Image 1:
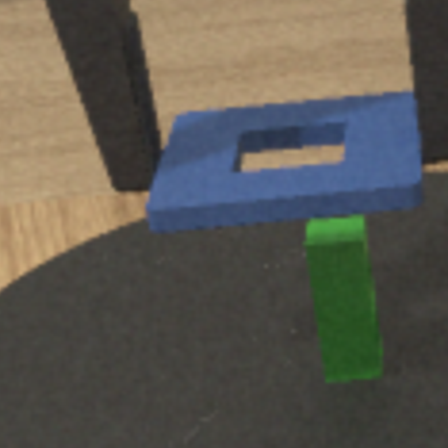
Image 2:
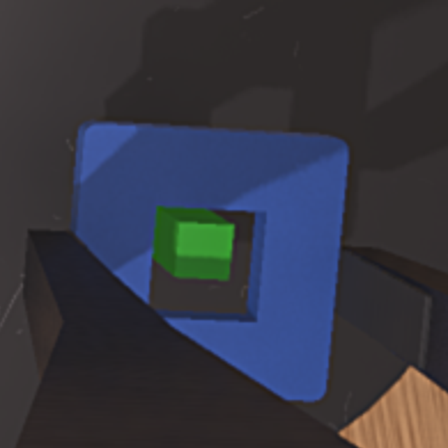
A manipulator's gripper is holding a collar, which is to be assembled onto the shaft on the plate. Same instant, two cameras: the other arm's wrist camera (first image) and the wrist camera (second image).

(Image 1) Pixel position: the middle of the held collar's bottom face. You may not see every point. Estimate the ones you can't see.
(293, 169)
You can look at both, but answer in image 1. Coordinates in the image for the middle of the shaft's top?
(334, 230)
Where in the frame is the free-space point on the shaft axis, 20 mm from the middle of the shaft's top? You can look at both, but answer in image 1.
(319, 123)
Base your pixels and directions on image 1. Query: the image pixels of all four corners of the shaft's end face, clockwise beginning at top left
(308, 221), (364, 215), (362, 239), (304, 244)
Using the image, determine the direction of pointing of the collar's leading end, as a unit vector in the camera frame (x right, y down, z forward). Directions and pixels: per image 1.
[0.09, 0.88, 0.48]
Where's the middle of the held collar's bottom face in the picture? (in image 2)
(197, 257)
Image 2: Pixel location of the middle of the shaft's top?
(204, 251)
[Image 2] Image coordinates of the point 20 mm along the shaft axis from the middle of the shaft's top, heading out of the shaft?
(250, 285)
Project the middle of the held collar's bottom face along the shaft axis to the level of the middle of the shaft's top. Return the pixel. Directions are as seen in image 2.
(174, 239)
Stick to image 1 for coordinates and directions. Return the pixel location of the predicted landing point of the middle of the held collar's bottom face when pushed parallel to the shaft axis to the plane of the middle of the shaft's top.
(303, 229)
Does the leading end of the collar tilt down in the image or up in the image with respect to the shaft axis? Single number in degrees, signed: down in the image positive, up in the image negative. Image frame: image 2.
0.0
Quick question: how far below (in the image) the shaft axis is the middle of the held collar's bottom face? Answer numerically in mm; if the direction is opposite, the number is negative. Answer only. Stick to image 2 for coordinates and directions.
-2
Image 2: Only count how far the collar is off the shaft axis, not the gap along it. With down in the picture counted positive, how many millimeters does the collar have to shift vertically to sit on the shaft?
2 mm
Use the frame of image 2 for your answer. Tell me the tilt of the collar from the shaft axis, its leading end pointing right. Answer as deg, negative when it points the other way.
0.0
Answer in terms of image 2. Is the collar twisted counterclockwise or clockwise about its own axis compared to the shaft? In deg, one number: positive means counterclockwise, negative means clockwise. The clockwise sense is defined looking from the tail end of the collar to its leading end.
+0.4
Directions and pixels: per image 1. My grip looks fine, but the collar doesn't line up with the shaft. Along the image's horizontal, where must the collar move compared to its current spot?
To the right of it.
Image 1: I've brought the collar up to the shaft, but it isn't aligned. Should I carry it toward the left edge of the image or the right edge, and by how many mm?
The right edge, 6 mm
